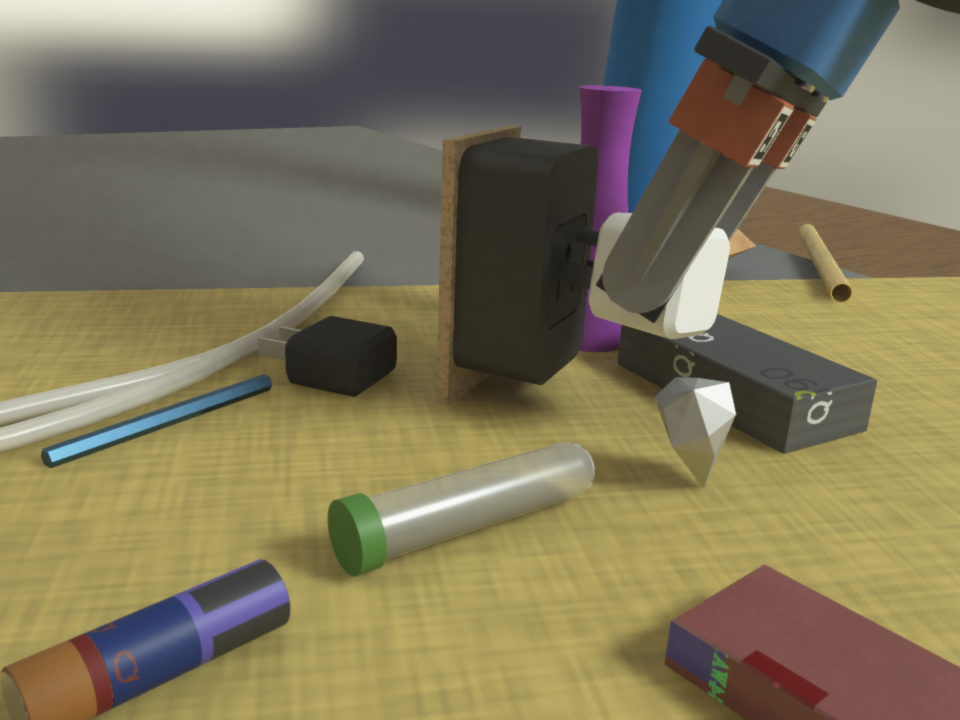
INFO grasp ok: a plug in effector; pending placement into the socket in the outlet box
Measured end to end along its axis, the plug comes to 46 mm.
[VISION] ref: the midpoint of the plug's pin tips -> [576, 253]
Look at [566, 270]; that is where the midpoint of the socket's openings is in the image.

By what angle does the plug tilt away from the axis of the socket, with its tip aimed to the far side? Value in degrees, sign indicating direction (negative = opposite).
+18

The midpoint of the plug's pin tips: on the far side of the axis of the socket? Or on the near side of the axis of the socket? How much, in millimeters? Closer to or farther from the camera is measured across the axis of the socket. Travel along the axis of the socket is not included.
Near side, 1.3 mm

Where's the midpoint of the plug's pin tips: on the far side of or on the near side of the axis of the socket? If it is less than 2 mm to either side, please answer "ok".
ok

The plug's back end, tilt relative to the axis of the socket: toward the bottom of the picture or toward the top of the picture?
Down

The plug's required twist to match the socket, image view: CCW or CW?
CCW

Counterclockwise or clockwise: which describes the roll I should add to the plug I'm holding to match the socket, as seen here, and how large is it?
Counterclockwise, 8°.

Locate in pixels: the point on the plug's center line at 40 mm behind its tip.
[685, 281]

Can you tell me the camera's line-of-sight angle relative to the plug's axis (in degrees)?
53°

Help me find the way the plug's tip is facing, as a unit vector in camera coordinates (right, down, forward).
[-0.71, -0.27, 0.65]

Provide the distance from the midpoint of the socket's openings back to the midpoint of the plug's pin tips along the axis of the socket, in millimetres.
2.5 mm

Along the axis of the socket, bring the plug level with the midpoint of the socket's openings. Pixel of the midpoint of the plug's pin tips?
[568, 252]

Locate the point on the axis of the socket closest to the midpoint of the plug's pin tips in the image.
[574, 272]
